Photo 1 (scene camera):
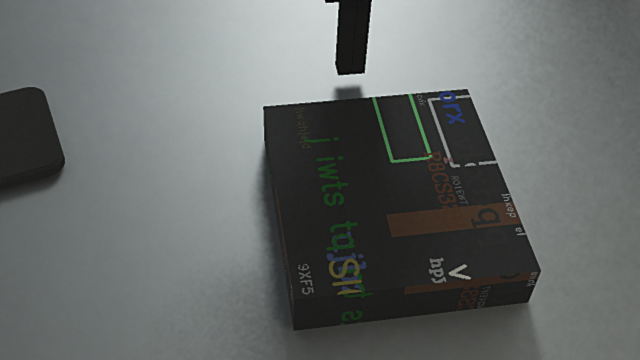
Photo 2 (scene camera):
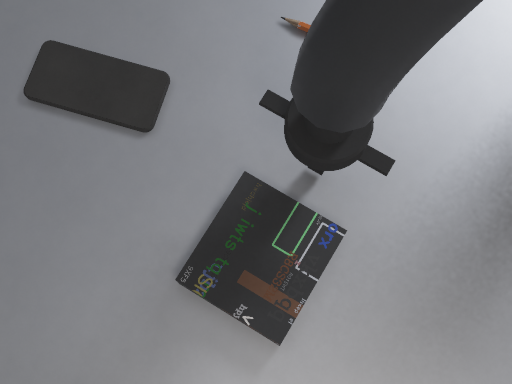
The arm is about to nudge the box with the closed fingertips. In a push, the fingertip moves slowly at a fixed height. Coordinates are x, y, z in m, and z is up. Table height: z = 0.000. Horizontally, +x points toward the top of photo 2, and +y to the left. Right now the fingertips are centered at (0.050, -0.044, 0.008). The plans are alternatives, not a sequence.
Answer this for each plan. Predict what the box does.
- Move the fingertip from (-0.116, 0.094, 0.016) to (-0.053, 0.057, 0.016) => It slides, and turns clockwise by about 15° (seen from above).
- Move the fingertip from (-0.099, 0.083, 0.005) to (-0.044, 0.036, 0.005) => It slides, and turns clockwise by about 10° (seen from above).
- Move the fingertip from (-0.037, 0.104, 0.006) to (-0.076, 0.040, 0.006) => It slides, and turns counterclockwise by about 25° (seen from above).
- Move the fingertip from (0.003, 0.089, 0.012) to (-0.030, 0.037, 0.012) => It slides along with almost no turn.
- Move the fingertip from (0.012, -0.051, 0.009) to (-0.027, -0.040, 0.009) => It slides, and turns clockwise by about 10° (seen from above).
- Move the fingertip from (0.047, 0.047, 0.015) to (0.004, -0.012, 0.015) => It slides, and turns clockwise by about 30° (seen from above).
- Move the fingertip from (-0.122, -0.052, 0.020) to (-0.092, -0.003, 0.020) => It slides, and turns clockwise by about 10° (seen from above).
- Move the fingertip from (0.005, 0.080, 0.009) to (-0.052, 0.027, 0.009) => It slides, and turns counterclockwise by about 5° (seen from above).
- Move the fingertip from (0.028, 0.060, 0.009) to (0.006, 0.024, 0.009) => It slides, and turns clockwise by about 10° (seen from above).
